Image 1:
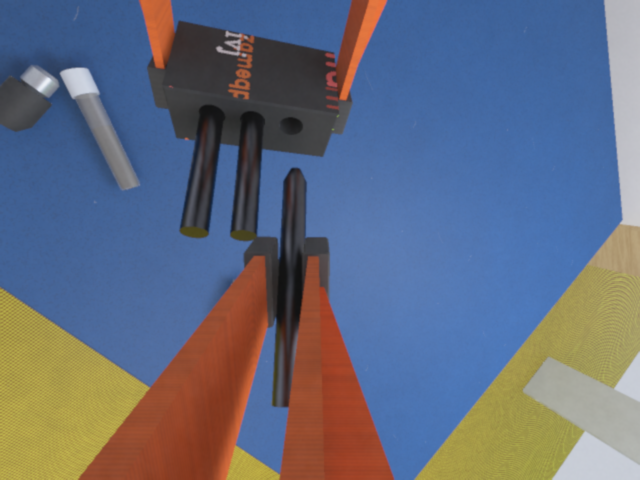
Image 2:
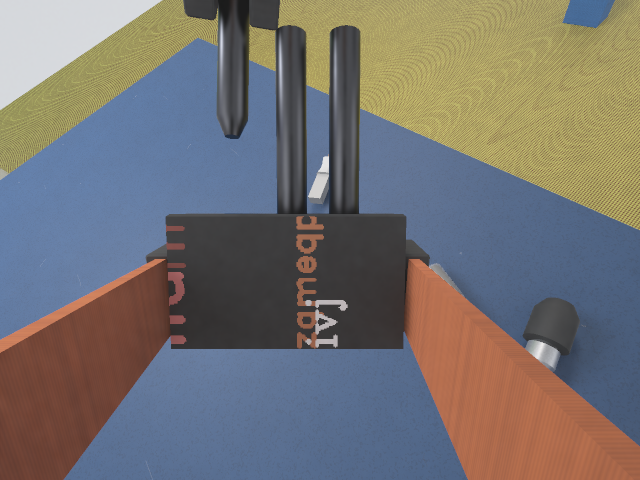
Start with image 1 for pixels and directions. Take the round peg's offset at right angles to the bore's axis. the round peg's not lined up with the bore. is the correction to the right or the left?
to the left
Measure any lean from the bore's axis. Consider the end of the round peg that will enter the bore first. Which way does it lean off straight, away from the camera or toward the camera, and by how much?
Toward the camera, 5°
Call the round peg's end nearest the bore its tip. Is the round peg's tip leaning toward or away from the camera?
It's leaning toward the camera.
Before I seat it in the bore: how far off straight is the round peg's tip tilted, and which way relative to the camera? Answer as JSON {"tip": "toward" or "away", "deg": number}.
{"tip": "toward", "deg": 5}
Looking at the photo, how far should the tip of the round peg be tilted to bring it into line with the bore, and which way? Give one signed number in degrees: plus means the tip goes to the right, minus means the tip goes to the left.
-2°
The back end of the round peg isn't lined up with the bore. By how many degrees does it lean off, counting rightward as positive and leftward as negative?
-2°
